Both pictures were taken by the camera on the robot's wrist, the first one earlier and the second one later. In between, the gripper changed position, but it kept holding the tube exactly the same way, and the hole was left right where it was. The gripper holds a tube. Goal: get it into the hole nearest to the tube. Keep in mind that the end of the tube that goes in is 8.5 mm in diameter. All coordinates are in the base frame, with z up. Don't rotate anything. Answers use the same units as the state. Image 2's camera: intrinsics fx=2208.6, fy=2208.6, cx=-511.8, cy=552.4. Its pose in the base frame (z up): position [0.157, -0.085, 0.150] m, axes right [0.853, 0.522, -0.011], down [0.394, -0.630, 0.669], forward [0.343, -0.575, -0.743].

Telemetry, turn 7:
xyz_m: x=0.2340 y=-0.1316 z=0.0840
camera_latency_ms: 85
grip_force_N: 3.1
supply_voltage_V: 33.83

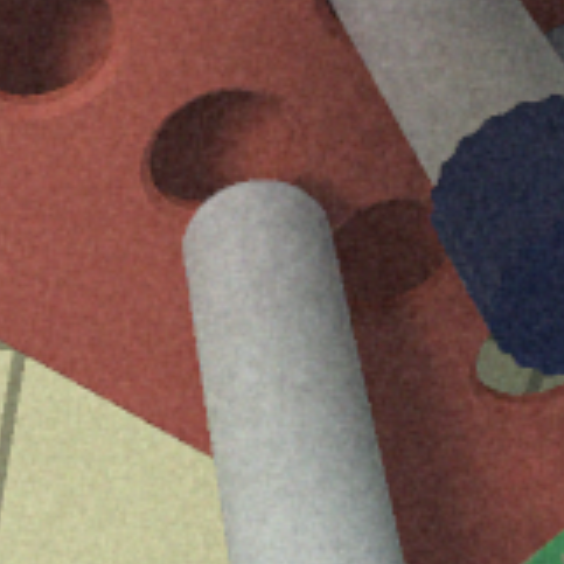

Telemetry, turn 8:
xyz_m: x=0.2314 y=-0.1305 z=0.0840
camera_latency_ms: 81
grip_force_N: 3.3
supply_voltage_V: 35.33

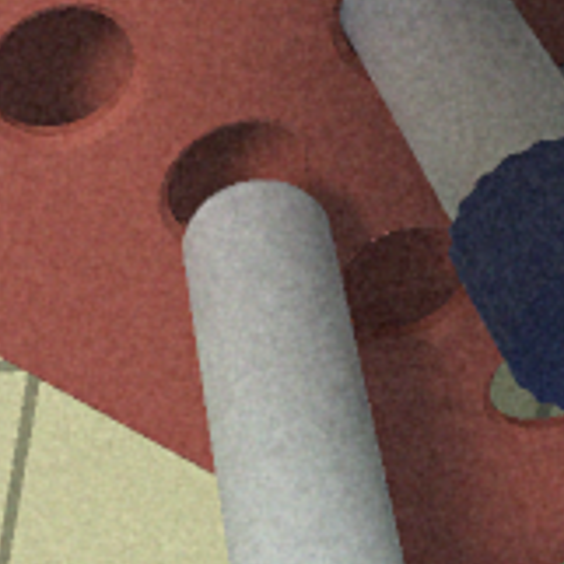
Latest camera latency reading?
81 ms
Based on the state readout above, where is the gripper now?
x=0.2314 y=-0.1305 z=0.0840
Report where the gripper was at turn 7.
x=0.2340 y=-0.1316 z=0.0840
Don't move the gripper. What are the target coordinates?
x=0.2314 y=-0.1305 z=0.0840
